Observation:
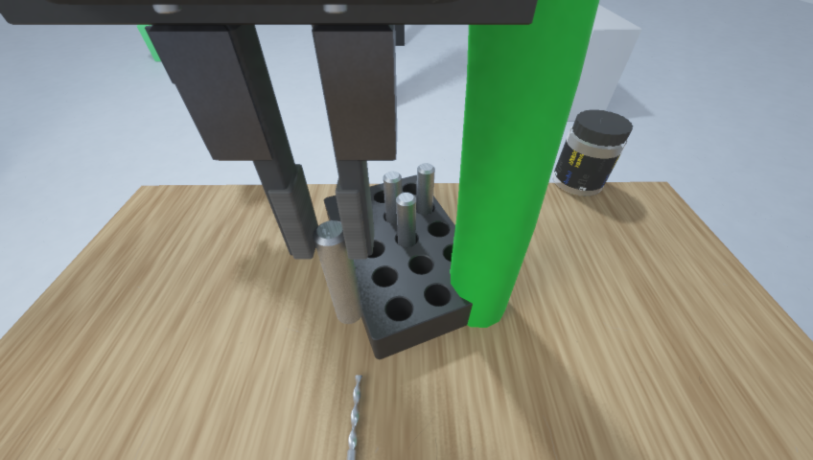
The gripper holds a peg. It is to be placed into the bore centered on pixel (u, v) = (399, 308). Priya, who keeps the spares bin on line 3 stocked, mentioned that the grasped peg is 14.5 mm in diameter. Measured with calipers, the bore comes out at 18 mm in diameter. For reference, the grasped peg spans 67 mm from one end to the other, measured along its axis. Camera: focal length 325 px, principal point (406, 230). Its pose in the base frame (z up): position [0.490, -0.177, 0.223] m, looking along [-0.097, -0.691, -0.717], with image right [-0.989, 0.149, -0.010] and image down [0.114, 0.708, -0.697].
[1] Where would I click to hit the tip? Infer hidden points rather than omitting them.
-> (350, 313)
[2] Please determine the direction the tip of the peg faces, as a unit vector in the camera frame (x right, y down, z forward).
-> [0.00, 0.70, 0.72]
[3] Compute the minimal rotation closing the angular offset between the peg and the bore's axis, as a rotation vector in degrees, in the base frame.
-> [0, 1, 0]
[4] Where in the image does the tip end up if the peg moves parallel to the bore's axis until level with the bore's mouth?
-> (356, 339)
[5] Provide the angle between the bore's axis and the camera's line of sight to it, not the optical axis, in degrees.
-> 31
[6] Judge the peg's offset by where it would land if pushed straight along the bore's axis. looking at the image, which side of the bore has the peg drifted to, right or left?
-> left
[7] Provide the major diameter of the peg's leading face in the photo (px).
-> 19
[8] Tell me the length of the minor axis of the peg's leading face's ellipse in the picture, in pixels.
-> 16
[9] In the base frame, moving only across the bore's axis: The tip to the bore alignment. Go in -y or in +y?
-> -y
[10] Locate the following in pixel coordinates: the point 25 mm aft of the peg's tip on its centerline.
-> (344, 288)
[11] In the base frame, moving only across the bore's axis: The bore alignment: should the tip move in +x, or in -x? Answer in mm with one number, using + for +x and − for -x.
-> -29
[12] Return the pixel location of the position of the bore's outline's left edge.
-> (385, 310)
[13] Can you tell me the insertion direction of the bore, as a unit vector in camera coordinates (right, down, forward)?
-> [0.01, 0.70, 0.72]
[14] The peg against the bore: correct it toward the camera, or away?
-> away
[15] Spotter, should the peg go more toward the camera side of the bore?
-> No
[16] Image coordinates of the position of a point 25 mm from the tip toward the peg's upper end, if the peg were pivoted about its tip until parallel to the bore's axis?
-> (343, 288)
